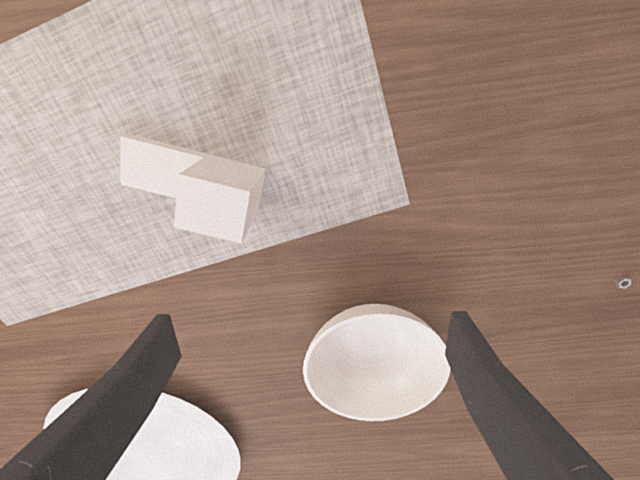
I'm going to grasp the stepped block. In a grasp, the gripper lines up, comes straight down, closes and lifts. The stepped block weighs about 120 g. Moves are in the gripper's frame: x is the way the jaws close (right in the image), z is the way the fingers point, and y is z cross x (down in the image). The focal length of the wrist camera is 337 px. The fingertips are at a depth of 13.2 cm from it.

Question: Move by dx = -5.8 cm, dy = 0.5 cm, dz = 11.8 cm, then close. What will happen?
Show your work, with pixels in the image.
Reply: Open fingertips: (166, 230) and (312, 227)
Their height above the table: 4.8 cm
Way in: clear.
The fingers overlap it by 1.2 cm from their tips.
Width at the pads: 4.7 cm
Once gripped, the pads press on it about 5° from head-on.
Weight: about 120 g
Center of mass: (210, 189), 2.2 cm horizontally from the middle of where it's gripped
The pads can hold that.
Answer: It's held firmly, and lifts cleanly.
